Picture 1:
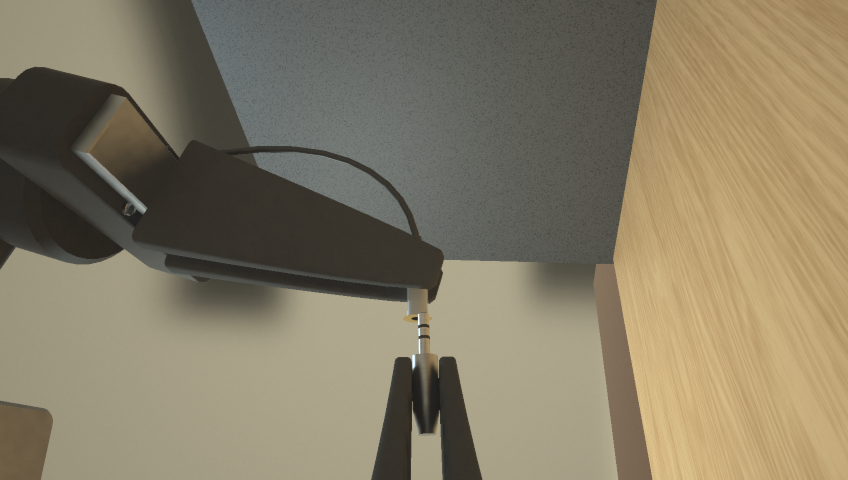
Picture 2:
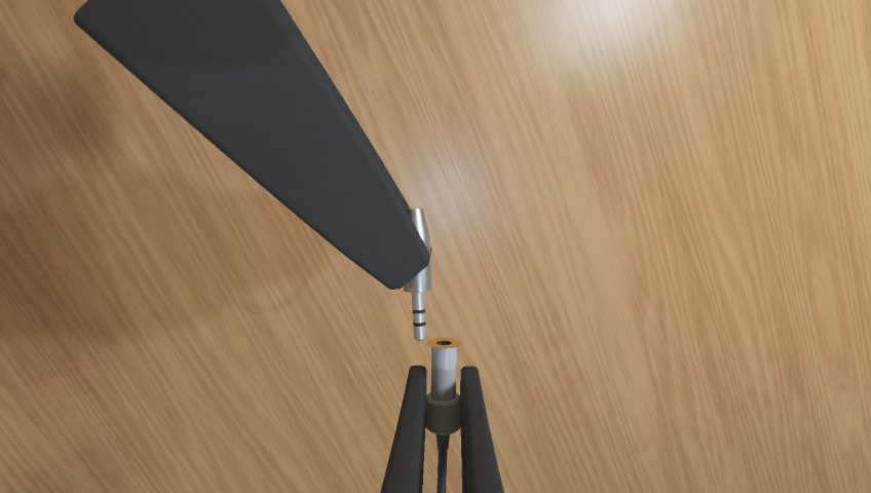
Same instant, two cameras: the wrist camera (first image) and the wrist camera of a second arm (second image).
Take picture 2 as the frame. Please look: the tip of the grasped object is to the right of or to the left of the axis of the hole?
left
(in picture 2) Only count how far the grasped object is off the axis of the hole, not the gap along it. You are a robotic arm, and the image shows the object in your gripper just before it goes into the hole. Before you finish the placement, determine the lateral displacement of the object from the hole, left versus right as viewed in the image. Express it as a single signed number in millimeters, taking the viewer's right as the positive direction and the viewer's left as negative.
-6.5 mm
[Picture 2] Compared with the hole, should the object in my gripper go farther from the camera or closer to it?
It should go closer to the camera.
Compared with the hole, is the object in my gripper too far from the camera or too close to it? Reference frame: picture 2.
It's too far from the camera.
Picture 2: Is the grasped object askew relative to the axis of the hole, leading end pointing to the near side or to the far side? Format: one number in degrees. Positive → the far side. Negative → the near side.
-1
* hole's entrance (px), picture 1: [417, 318]
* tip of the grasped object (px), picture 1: [423, 313]
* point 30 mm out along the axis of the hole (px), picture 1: [417, 414]
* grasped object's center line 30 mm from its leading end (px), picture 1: [426, 411]
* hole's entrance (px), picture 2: [444, 343]
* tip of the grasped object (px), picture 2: [420, 339]
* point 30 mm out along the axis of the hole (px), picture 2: [445, 233]
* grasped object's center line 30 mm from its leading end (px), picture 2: [414, 231]
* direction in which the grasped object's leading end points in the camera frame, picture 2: [0.05, 1.00, 0.09]
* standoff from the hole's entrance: 0.2 mm
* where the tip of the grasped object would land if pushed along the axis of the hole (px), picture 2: [420, 340]
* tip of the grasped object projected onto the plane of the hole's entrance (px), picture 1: [423, 312]
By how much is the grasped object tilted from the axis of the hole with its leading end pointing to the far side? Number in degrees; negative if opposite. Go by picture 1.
+3
